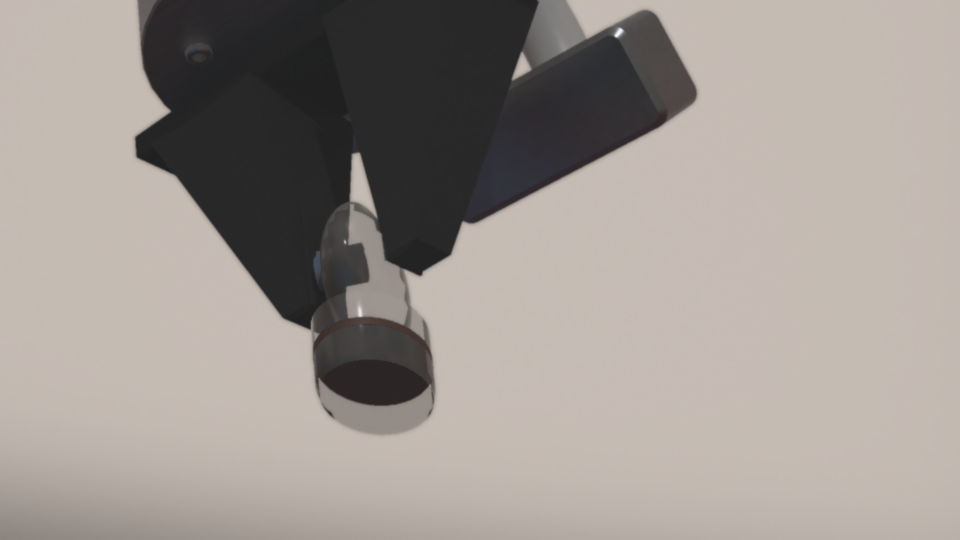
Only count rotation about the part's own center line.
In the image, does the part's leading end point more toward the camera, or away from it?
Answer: Toward
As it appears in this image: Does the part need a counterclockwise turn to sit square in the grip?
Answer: Yes
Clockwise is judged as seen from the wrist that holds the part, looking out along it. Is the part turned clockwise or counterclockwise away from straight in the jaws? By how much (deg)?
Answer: Counterclockwise, 29 degrees
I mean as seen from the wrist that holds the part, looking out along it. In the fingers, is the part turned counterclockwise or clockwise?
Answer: Counterclockwise
